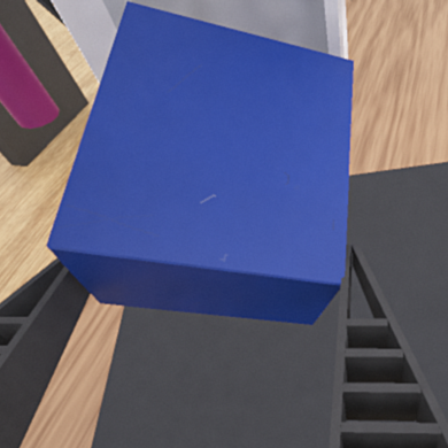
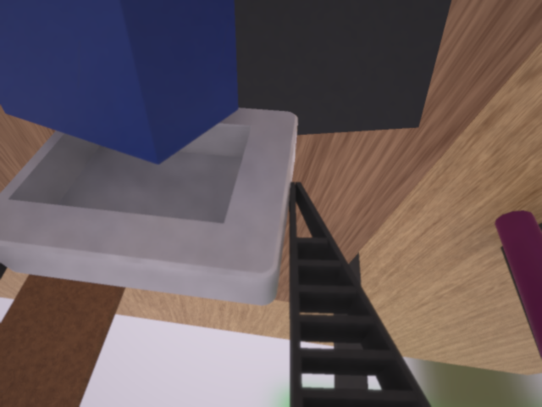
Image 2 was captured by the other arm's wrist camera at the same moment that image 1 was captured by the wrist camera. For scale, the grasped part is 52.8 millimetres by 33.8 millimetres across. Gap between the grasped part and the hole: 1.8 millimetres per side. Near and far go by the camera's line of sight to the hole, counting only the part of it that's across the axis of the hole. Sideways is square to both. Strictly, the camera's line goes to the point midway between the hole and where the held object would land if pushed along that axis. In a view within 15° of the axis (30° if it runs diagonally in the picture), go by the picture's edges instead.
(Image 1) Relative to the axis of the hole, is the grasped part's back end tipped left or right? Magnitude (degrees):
right, 6 degrees
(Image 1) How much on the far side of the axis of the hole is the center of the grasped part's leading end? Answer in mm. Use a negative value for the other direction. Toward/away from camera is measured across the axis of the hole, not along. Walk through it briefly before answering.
Image 1: leading end at (245, 84), hole at (222, 34)
Image 2: leading end at (126, 112), hole at (142, 158)
Let g be the gap along the axis, d the offset away from image 1's camera, and s the offset to the right in image 1
s ≈ 9.3 mm
In image 1 it looks 8.2 mm out along the axis: 0.52 g + 0.85 d - 0.06 s = 8.2
In image 2 it looks 13.3 mm out along the axis: 0.77 g + 0.22 d + 0.59 s = 13.3
Solving: g = 8.7 mm, d = 5.0 mm
Answer: 5.0
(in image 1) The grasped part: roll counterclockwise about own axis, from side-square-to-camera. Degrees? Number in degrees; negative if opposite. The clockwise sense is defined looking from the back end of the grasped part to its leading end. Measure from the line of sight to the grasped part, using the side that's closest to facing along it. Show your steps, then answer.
Across its leading end, its midline runs from (141, 60) to (338, 106)
Square to the camera, that would run from (139, 53) to (336, 111)
So it's rolled about 5° counterclockwise
Answer: 5
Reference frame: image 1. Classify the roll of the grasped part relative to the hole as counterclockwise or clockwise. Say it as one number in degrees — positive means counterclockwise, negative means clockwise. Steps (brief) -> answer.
Across its leading end, its midline runs from (141, 60) to (338, 106)
Matched to the hole, that would run from (151, 85) to (340, 83)
So it's rolled about 18° clockwise
Answer: -18
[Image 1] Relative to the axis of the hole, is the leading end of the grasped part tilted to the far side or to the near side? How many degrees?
near side, 10 degrees
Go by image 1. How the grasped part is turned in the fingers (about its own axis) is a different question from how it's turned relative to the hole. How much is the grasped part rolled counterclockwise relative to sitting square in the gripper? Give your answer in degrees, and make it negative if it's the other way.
-18
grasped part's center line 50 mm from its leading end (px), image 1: (217, 249)
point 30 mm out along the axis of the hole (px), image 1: (196, 102)
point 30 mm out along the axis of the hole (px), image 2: (94, 53)
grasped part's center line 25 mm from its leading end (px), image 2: (97, 8)
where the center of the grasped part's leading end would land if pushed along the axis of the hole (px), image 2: (137, 136)
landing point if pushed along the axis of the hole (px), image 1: (250, 67)
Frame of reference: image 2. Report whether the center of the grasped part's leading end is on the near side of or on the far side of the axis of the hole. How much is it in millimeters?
far side, 10.5 mm
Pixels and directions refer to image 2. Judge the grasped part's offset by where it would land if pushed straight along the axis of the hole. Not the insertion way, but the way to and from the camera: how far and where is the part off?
10.5 mm too far from the camera
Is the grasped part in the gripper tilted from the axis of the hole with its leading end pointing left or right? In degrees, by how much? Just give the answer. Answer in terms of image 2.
left, 8 degrees
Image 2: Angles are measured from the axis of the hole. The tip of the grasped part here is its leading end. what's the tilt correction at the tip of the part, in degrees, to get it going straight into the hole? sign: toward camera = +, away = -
-9°
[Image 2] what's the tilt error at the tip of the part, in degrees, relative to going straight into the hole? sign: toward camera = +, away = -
+9°
